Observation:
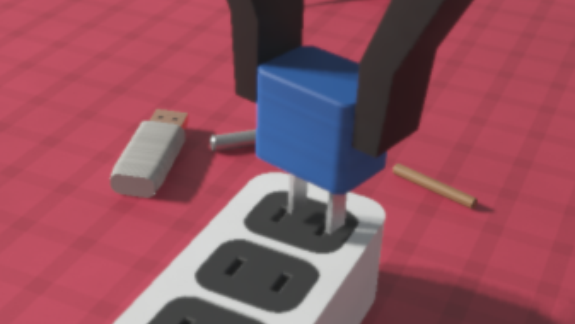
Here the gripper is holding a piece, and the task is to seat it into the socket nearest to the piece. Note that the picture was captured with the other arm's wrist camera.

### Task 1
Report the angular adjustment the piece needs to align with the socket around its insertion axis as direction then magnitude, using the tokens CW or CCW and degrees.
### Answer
CCW 14
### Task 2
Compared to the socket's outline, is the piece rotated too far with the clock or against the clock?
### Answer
with
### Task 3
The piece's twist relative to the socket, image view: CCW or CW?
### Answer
CW
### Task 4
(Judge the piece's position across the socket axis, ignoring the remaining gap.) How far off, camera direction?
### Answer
1.7 mm too close to the camera.
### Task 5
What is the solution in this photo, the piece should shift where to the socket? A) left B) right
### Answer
A
